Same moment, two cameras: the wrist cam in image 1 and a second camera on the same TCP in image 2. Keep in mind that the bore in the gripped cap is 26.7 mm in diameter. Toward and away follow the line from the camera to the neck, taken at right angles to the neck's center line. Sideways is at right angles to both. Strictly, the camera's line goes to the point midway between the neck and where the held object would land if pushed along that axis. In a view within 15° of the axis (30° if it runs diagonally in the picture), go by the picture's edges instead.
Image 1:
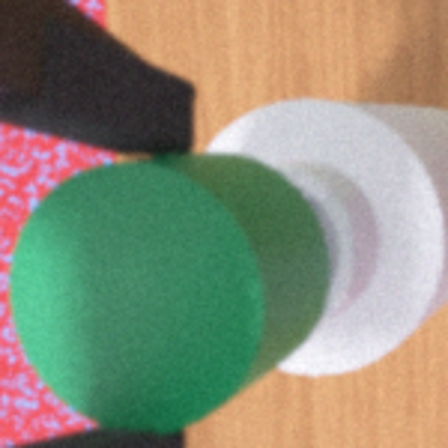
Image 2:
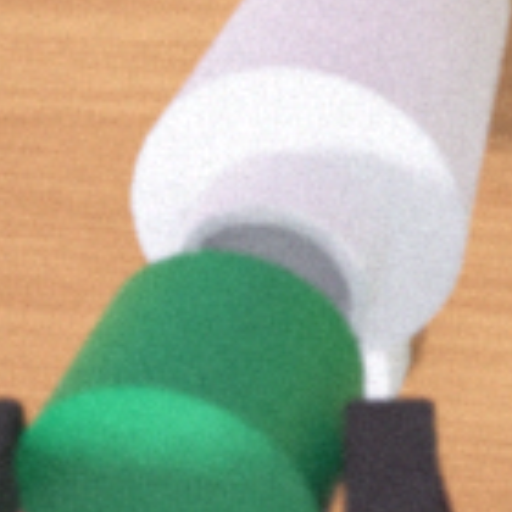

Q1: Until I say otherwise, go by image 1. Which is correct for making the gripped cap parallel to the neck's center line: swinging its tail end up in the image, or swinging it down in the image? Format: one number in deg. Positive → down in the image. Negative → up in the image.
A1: -1.1

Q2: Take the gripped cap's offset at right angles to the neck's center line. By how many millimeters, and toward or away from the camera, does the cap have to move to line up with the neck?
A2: 1 mm toward the camera.
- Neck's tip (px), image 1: x=270, y=251
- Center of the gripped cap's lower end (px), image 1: x=221, y=266
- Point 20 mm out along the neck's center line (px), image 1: x=213, y=270
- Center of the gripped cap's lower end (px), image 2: x=233, y=364
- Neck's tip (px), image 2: x=266, y=297
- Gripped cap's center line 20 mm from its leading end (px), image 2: x=177, y=487
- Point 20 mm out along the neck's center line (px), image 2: x=223, y=399
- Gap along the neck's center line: 15 mm
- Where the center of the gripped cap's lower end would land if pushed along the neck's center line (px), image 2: x=265, y=289
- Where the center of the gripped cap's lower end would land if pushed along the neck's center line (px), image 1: x=263, y=252
